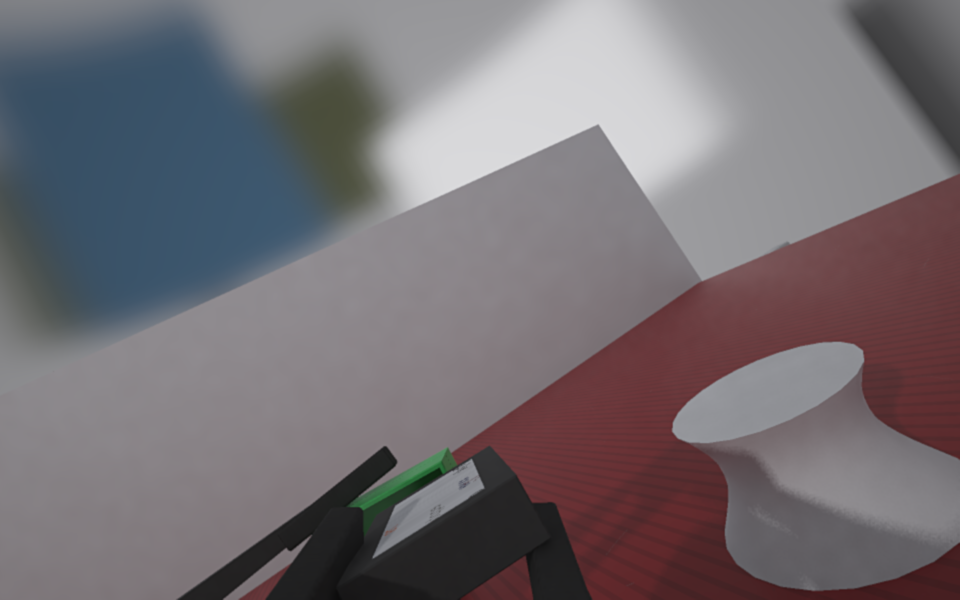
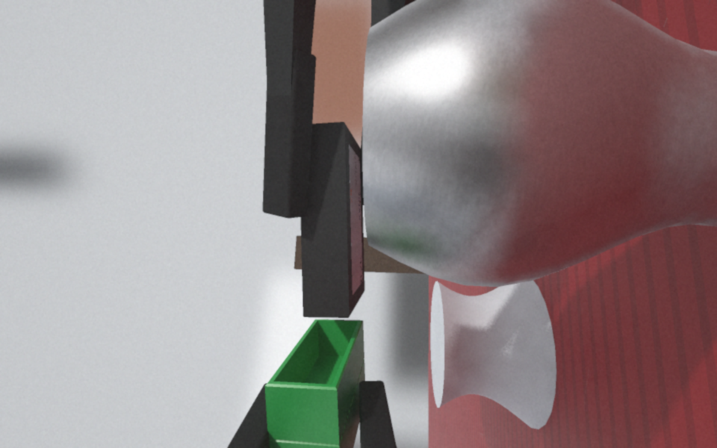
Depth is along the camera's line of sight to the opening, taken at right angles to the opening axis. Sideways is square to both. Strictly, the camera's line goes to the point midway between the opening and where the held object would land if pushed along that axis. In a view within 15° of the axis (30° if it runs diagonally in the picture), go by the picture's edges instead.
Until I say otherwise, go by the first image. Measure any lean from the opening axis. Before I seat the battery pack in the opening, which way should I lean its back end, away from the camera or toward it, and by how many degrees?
Away from the camera, by 5 degrees.

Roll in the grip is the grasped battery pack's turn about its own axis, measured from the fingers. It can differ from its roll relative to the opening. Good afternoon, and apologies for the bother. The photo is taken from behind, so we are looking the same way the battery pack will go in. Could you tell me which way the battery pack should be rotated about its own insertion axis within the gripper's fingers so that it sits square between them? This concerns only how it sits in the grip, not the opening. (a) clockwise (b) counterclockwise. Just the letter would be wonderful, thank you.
a

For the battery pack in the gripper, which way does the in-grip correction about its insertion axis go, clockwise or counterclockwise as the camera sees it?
clockwise

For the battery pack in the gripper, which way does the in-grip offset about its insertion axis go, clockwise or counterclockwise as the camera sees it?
counterclockwise

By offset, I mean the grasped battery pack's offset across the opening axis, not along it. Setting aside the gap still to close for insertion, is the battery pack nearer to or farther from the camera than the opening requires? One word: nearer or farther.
nearer

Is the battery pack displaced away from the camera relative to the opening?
No

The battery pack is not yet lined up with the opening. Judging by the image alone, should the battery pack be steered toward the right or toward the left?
Toward the left

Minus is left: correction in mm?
-11.4 mm

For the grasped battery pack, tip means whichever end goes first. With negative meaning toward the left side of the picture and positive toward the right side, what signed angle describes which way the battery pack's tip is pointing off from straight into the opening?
-3°
